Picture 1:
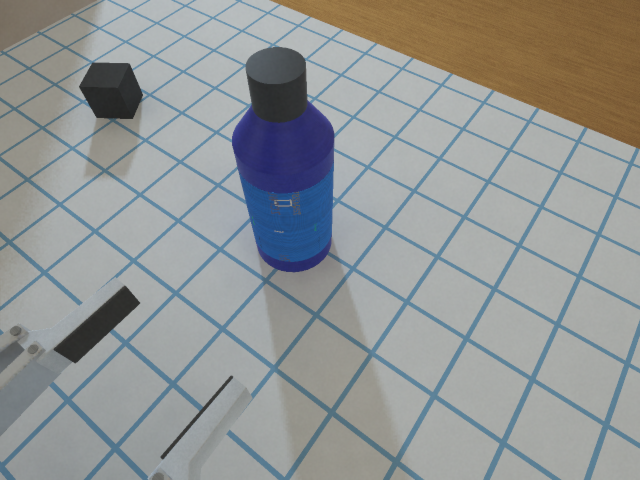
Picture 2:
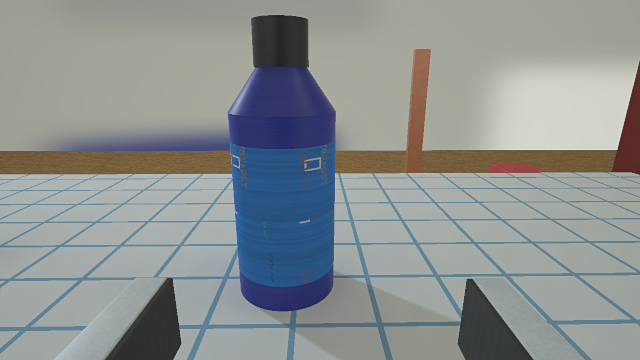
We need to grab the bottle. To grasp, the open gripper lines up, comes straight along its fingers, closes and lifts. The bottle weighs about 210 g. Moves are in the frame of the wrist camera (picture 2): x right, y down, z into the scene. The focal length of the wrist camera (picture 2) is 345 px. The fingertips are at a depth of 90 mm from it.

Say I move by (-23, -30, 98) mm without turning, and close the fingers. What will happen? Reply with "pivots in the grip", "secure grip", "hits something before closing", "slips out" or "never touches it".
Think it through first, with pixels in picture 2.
Open fingertips: (209, 188) and (345, 188)
Their height above the table: 62 mm
Way in: clear.
The fingers overlap it by 22 mm from their tips.
Width at the pads: 53 mm
Once gripped, the pads press on it about 15° from head-on.
Weight: about 210 g
Center of mass: (284, 186)
The pads can hold that.
Answer: secure grip

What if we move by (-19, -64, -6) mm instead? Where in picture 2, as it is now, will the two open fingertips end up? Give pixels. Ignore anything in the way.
(89, 56) and (393, 57)

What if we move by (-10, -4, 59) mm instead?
(210, 248) and (381, 249)

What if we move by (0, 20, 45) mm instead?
(225, 318) and (414, 318)

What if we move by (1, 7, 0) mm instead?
(181, 339) and (464, 340)
